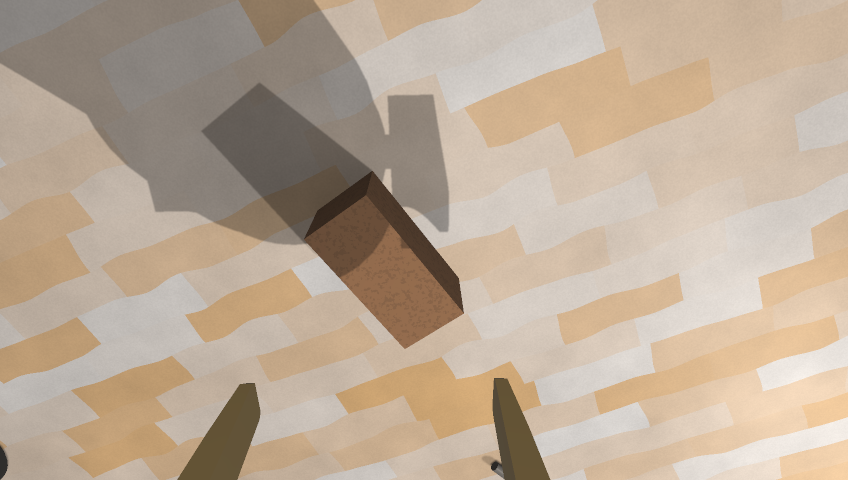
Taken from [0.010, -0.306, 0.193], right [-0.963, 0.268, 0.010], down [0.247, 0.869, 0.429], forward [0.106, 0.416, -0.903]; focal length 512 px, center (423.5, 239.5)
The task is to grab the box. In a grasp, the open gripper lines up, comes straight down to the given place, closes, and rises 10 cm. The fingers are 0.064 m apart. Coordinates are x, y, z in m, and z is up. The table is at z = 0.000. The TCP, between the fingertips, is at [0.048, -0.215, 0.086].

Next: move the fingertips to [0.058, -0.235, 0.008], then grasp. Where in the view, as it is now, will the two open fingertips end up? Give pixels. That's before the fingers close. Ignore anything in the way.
[270, 225] and [432, 222]

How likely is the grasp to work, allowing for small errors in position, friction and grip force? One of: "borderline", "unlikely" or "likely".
likely

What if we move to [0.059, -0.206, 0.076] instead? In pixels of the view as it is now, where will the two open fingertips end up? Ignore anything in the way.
[243, 405] and [457, 400]

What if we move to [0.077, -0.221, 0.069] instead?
[175, 365] and [386, 361]

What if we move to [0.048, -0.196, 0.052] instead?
[307, 370] and [492, 366]

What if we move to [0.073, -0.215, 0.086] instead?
[172, 417] and [402, 412]
